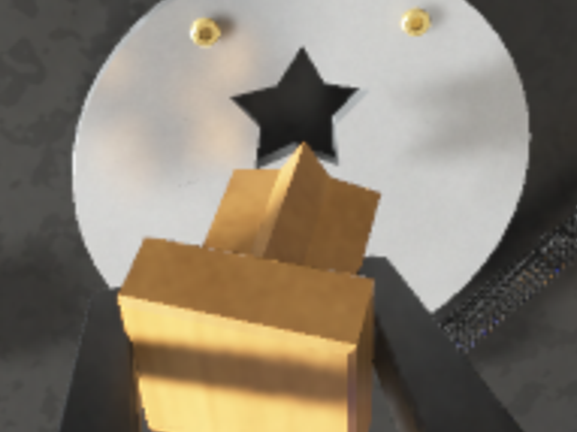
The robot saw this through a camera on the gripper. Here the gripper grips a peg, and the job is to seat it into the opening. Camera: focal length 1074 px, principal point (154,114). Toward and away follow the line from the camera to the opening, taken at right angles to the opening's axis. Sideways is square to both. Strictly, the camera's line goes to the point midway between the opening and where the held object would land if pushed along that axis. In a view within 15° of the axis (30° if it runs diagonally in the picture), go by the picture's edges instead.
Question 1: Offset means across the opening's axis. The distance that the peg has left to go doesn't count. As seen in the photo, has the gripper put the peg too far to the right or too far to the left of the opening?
It has put it too far to the left.
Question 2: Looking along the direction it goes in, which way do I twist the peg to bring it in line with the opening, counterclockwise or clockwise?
Twist it 4.0° clockwise.
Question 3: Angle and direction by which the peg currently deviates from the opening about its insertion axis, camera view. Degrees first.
4.0° counterclockwise
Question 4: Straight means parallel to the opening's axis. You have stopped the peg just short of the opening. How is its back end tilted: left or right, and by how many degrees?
Left, 30.5°
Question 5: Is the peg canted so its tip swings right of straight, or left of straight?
Right
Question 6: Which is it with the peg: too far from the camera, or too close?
Too far from the camera, 4.2 mm.
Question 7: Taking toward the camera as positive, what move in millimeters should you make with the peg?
4.2 mm
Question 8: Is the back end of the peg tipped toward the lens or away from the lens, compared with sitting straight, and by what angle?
Away from the lens, 7.4°
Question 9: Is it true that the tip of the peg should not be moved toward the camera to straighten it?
Yes
